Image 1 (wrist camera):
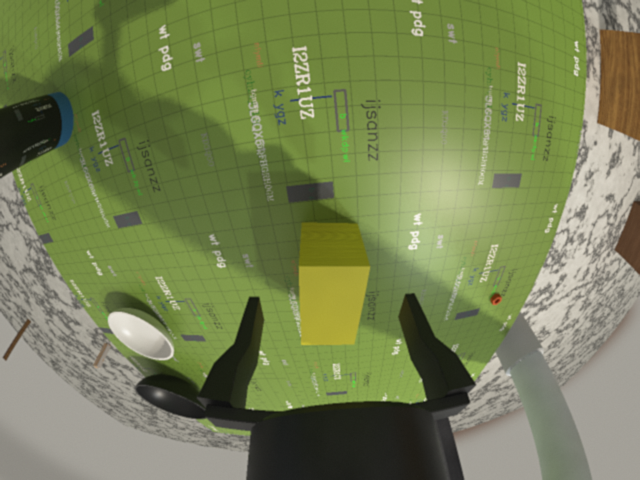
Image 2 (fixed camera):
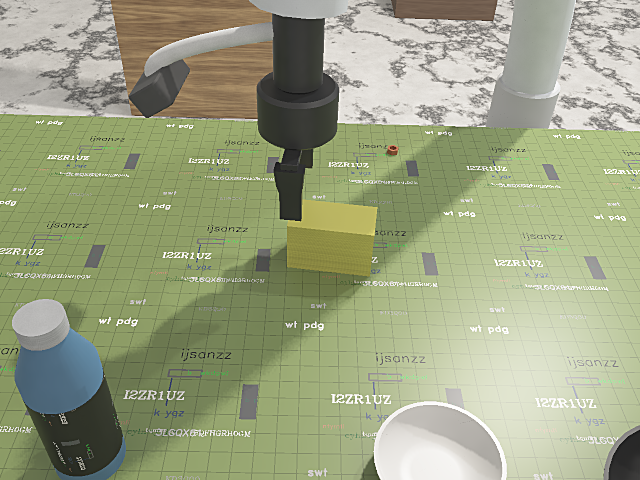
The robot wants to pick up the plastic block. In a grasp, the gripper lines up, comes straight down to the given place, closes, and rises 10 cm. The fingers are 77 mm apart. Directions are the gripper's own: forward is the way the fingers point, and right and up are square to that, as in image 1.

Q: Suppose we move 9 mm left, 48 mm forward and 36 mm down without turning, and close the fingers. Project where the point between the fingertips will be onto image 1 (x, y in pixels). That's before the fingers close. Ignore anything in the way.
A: [315, 293]

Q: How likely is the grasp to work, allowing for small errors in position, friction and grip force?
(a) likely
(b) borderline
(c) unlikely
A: a
